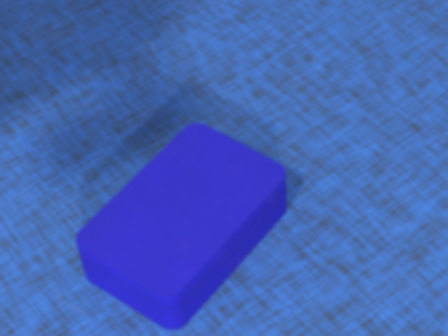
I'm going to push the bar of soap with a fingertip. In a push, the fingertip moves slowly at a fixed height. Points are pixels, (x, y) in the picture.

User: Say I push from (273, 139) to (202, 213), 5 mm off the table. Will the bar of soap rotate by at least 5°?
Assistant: No
